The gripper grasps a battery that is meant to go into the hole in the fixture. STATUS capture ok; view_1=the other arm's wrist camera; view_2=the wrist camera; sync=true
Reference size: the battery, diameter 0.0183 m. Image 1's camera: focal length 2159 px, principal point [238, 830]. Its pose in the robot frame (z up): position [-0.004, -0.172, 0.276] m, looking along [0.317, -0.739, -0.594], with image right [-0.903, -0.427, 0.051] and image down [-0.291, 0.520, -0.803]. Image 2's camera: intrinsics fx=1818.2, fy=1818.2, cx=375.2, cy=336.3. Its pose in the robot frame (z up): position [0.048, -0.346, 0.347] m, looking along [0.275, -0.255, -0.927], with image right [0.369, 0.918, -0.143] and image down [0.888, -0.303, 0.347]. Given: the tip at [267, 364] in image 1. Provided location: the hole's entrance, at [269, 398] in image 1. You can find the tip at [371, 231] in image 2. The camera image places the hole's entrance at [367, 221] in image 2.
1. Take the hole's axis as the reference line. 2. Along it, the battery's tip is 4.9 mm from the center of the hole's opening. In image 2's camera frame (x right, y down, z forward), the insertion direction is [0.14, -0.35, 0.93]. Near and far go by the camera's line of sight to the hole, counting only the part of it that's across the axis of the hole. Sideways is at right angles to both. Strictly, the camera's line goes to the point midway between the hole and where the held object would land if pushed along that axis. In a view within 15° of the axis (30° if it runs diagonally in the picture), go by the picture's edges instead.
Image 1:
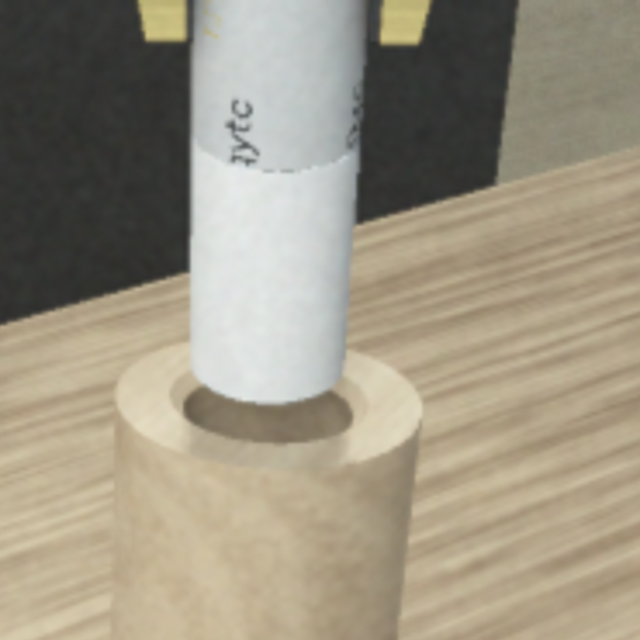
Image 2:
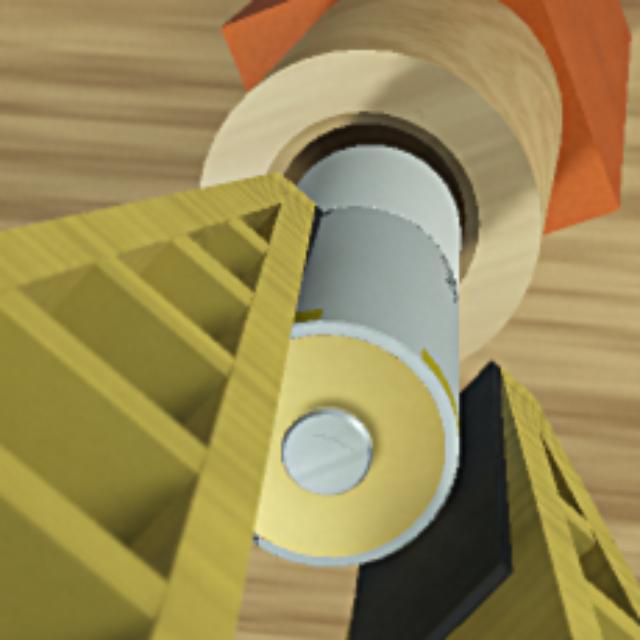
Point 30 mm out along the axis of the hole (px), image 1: [285, 151]
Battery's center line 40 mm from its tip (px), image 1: [279, 32]
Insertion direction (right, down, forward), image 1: [-0.05, 0.80, 0.59]
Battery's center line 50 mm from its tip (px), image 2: [341, 381]
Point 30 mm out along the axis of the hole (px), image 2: [319, 316]
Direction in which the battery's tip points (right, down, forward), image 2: [0.05, -0.29, 0.96]
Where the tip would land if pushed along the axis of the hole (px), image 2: [378, 217]
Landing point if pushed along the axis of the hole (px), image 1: [264, 402]
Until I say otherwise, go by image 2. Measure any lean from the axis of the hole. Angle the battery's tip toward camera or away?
toward
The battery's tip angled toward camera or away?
away
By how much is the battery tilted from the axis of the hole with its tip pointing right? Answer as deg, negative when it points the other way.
-3
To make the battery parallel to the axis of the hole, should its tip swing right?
Yes
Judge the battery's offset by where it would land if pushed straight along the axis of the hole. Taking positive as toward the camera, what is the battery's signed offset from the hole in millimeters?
+0.9 mm
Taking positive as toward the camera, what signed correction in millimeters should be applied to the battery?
-0.9 mm
